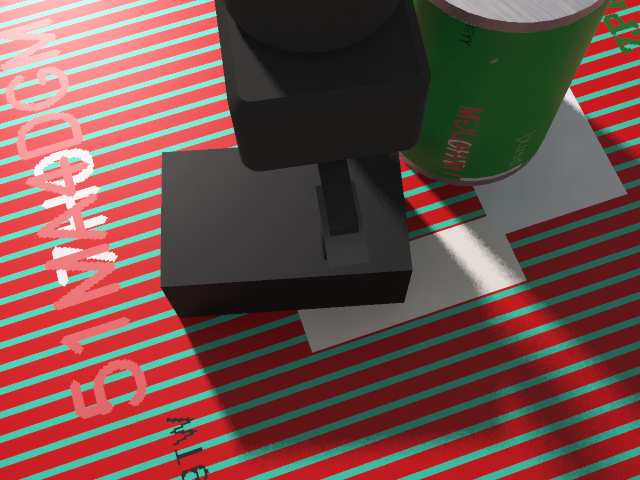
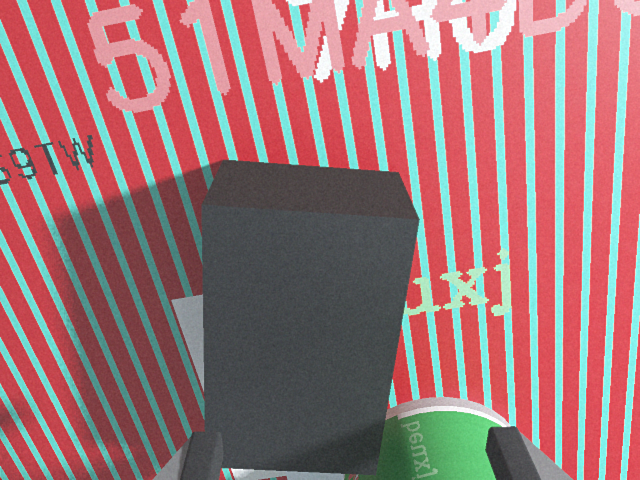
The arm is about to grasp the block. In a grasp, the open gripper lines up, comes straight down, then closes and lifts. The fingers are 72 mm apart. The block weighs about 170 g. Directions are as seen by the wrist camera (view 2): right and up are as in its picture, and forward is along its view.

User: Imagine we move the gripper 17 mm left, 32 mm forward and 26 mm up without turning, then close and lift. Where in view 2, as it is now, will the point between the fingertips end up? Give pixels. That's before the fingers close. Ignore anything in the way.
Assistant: [298, 326]

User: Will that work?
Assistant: Yes

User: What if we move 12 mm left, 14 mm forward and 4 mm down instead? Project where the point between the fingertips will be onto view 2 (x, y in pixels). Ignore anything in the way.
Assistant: [312, 437]

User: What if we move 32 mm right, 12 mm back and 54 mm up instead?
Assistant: [486, 244]
